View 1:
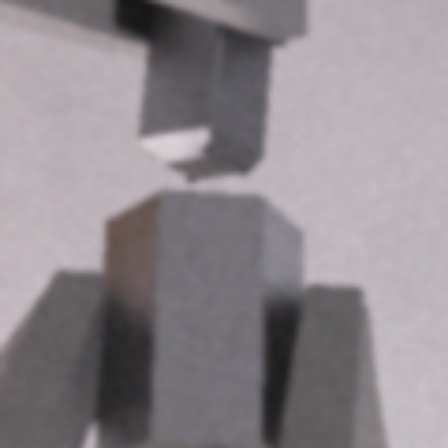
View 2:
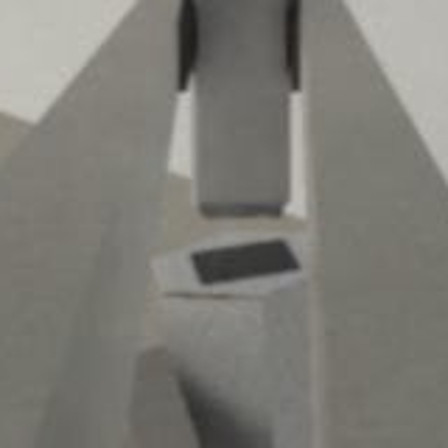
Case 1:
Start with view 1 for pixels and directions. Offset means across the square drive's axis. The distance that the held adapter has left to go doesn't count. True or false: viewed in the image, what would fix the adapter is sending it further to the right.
False

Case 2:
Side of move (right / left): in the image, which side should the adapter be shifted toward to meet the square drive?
Left

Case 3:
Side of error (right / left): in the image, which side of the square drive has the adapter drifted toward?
Right

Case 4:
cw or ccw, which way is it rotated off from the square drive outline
cw

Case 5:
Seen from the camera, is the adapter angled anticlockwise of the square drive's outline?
No

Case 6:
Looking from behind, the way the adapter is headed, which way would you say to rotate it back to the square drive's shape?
Counterclockwise.

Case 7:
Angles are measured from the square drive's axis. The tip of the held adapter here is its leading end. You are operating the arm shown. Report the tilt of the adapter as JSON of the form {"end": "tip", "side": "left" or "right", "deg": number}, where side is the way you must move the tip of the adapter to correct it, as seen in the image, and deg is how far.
{"end": "tip", "side": "right", "deg": 3}

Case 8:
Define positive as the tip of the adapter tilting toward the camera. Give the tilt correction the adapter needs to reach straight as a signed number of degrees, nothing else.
4

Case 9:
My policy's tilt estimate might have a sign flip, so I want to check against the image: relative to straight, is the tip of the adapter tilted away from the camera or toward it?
The tip is tilted away from the camera.

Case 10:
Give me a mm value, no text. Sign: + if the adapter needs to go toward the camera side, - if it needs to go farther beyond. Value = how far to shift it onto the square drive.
1.0

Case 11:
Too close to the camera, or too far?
Too far.
